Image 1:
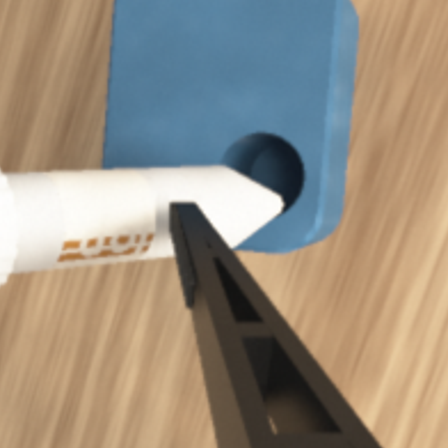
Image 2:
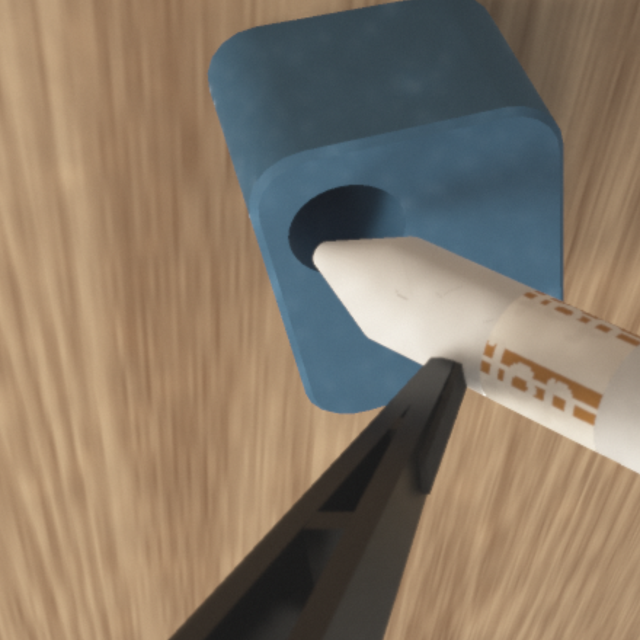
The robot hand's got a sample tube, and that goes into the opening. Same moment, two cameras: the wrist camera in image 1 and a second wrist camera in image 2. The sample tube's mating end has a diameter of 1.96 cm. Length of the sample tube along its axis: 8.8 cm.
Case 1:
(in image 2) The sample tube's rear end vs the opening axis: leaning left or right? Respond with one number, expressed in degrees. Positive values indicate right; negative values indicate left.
34
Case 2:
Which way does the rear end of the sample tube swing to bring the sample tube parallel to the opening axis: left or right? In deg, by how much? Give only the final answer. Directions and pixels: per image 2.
34 degrees left
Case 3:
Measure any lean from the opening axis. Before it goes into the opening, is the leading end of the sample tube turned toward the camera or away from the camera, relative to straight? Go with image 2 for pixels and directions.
away
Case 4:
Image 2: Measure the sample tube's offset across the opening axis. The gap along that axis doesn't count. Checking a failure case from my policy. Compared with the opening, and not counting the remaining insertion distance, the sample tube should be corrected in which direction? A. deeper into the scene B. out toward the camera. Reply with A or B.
A
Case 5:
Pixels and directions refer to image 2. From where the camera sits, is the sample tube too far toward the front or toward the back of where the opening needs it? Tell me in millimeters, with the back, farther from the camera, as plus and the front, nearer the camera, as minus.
-7.2 mm
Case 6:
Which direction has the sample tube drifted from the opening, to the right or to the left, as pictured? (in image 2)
It has drifted to the left.
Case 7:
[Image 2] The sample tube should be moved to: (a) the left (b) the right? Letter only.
b
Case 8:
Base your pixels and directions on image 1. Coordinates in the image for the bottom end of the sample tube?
(274, 204)
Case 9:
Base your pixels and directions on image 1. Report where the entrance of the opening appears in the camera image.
(260, 176)
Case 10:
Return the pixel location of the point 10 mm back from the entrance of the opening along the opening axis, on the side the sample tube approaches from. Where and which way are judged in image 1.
(251, 175)
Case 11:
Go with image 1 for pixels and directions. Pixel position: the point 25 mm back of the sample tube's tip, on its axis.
(194, 210)
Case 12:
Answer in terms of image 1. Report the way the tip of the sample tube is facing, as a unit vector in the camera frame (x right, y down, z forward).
[0.85, -0.06, 0.52]
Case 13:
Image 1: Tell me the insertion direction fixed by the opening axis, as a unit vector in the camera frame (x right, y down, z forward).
[0.42, -0.02, 0.91]
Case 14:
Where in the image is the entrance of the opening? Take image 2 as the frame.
(348, 231)
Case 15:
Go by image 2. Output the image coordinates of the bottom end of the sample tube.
(323, 254)
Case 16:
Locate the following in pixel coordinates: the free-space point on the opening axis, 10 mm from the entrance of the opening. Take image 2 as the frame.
(362, 265)
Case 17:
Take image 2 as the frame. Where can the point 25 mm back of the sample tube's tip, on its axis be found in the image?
(431, 305)
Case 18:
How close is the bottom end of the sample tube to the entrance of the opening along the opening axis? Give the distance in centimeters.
1.15 cm
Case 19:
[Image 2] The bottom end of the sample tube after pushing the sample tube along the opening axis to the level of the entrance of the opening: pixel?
(308, 213)
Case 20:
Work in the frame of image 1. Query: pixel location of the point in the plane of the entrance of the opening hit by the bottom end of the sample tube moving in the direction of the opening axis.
(283, 203)
